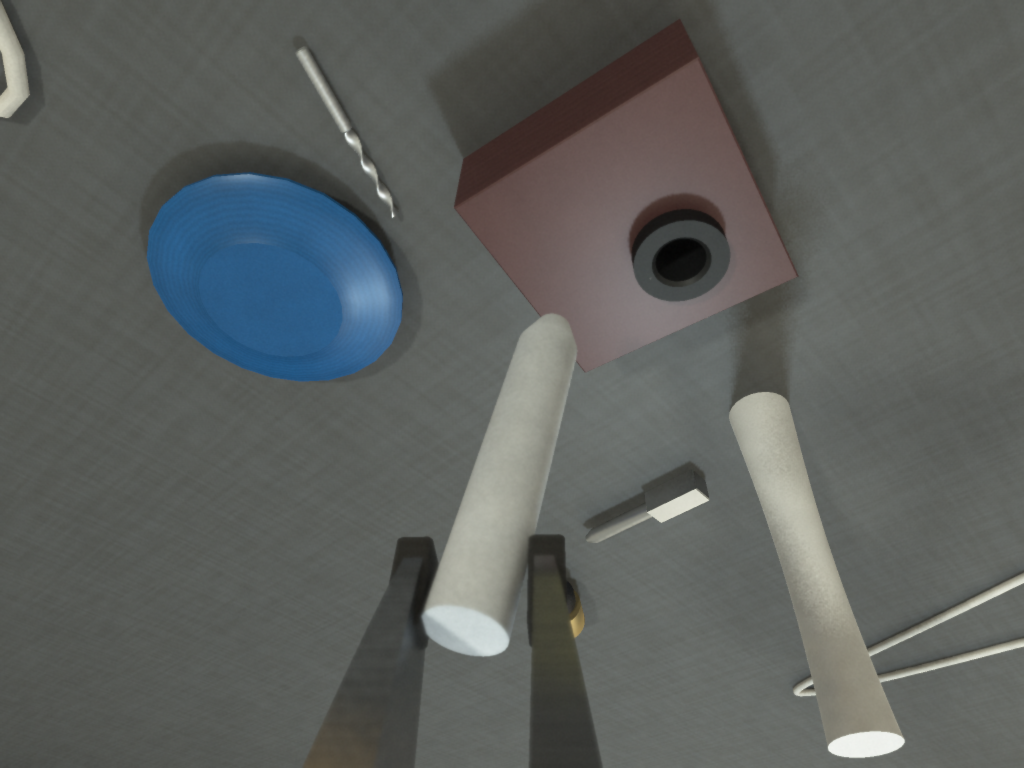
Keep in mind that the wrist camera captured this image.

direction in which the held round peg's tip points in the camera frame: [0.21, -0.64, 0.74]
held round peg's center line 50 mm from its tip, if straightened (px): (556, 502)
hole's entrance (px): (681, 262)

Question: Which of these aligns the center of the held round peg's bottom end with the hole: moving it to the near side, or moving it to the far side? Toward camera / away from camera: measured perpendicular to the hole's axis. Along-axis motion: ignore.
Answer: far side

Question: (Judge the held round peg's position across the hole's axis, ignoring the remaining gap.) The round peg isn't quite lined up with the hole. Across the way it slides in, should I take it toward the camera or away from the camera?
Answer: away
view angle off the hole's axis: 35 degrees

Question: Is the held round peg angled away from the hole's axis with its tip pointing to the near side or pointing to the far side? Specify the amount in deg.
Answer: far side, 5 degrees

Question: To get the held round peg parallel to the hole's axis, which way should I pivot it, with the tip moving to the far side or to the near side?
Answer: near side

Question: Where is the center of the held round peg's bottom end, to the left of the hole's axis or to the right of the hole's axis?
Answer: left

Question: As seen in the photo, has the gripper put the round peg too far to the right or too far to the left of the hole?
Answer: It has put it too far to the left.
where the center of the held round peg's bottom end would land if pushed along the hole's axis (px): (552, 244)
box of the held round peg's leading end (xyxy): [536, 313, 570, 341]

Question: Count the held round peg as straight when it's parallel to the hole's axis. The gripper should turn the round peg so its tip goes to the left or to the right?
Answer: So the tip goes to the left.

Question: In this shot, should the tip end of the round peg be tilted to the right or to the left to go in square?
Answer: It should be tilted to the left.
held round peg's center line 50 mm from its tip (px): (506, 489)
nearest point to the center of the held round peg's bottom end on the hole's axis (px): (704, 348)
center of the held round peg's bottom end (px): (553, 327)
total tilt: 11 degrees
